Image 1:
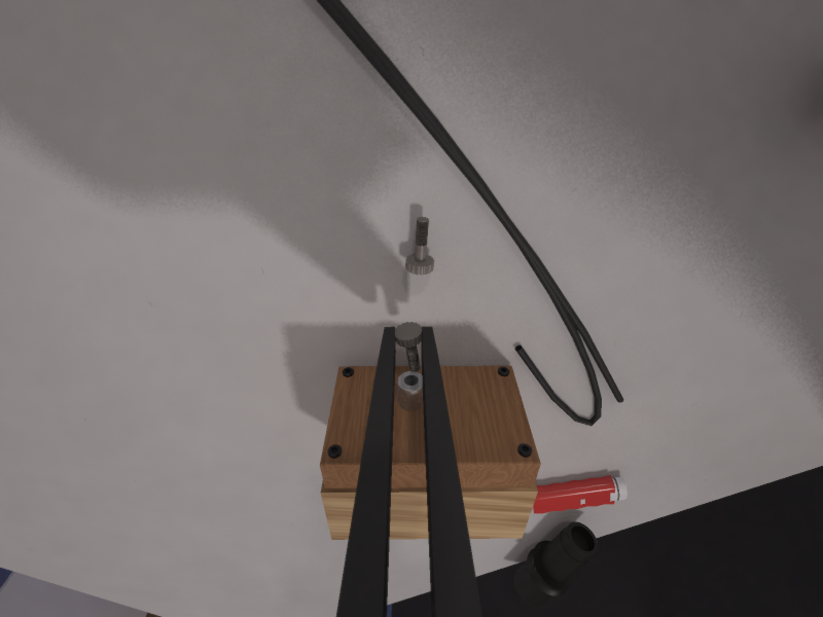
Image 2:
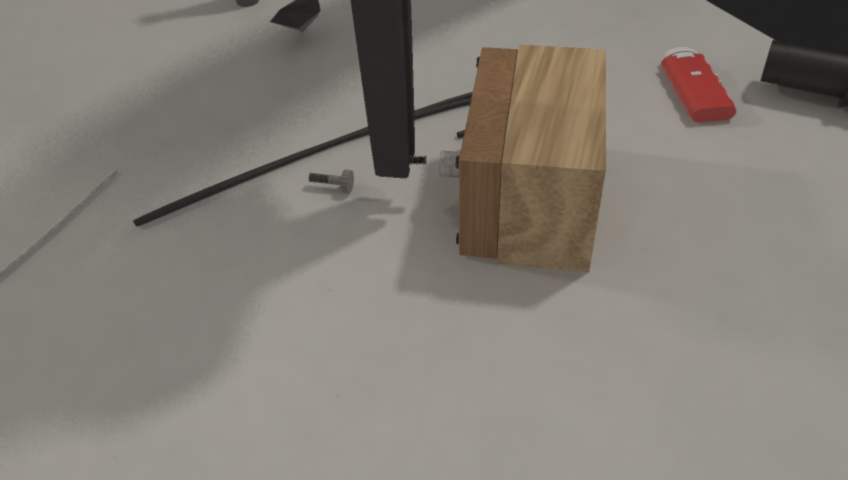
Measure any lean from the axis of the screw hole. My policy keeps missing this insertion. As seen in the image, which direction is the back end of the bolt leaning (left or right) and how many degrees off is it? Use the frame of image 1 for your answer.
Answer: Left, 8 degrees
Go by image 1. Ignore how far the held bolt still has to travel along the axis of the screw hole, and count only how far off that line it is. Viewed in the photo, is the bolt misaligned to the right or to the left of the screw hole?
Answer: Right
